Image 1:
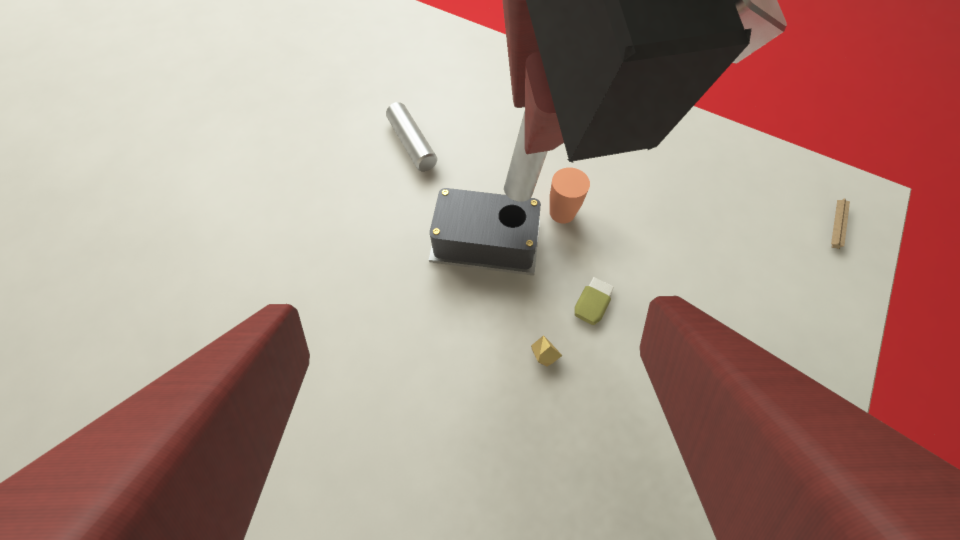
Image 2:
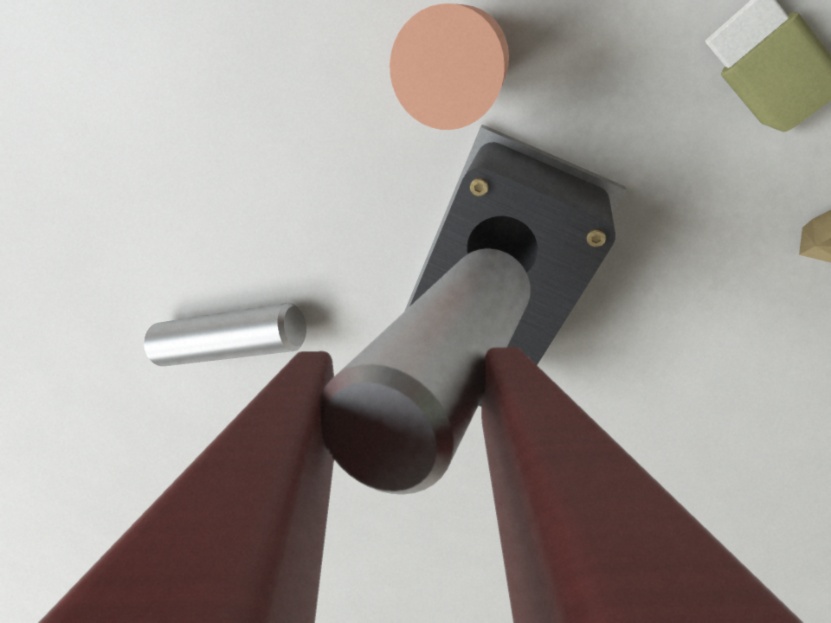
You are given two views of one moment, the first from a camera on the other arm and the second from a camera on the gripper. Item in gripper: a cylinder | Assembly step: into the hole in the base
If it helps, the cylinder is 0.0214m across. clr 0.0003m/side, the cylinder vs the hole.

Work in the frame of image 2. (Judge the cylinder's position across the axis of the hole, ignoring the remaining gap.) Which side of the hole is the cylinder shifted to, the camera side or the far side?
The camera side, 2.0 mm.

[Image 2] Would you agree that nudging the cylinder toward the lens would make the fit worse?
Yes

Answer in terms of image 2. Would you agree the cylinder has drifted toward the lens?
Yes

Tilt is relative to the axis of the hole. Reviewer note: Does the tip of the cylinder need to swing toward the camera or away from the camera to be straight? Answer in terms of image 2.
The tip needs to swing 9.2° toward the camera.

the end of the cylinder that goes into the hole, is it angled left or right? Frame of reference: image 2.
right

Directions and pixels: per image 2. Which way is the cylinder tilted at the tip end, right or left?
Right
